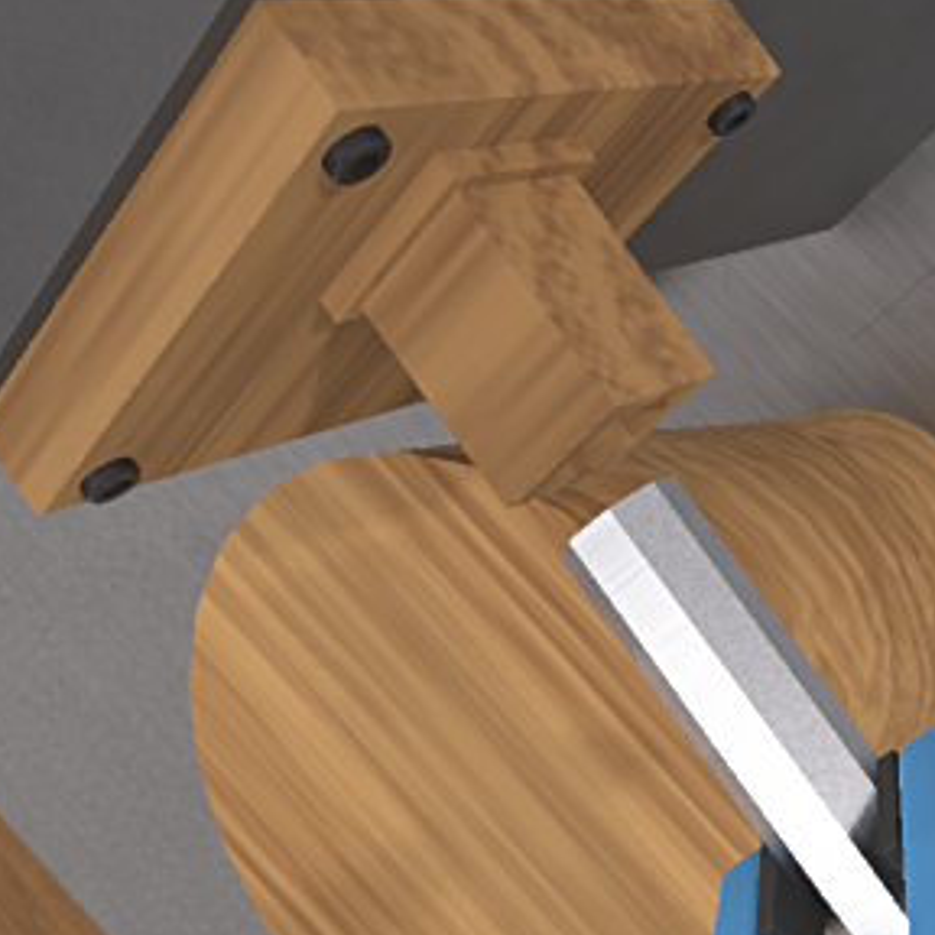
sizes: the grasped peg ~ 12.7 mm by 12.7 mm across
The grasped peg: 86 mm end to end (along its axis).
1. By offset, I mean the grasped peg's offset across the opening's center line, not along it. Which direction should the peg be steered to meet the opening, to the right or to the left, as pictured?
It should be steered to the right.

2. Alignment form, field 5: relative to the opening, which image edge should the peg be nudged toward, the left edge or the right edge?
Right edge

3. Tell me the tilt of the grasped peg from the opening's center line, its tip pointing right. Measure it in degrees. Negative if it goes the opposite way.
0

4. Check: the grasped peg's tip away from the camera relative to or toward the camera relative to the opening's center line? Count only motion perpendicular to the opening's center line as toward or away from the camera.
Toward

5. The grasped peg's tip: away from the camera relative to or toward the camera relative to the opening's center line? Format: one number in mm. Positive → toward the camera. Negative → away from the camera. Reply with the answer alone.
+5.6

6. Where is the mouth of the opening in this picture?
(613, 440)

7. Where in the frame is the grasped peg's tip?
(616, 517)

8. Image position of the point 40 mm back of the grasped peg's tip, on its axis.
(859, 851)

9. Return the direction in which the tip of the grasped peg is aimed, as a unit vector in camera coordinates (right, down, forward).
[-0.59, -0.81, 0.00]

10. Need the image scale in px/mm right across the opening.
10.0

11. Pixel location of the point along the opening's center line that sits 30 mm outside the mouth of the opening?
(788, 682)

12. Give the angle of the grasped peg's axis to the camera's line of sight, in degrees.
81°

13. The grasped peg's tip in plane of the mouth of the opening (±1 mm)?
No

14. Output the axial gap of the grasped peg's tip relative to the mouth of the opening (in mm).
7.4 mm

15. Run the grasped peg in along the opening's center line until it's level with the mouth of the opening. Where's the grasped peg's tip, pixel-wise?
(572, 455)
